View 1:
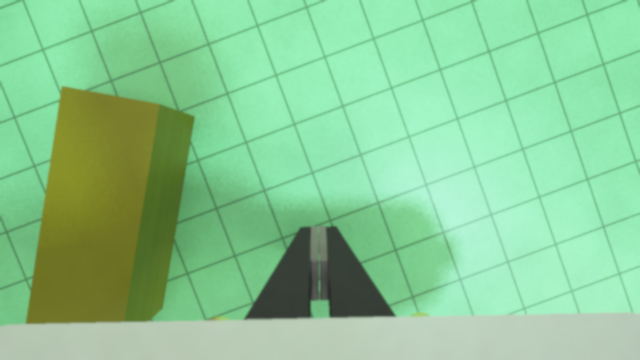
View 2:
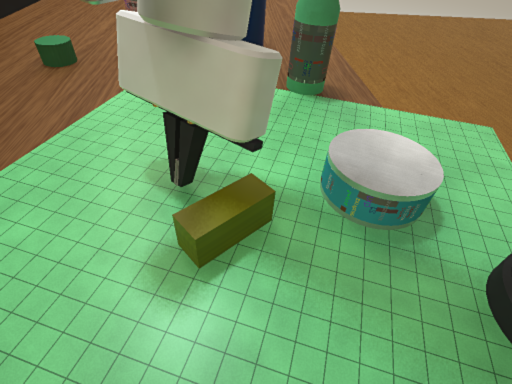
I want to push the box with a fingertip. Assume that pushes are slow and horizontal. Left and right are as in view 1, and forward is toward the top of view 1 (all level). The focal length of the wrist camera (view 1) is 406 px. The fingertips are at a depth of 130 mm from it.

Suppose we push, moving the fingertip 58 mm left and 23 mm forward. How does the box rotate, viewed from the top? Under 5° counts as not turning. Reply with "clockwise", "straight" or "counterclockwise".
counterclockwise

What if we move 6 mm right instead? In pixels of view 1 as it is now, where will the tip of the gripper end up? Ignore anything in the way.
(338, 243)

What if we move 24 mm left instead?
(242, 243)
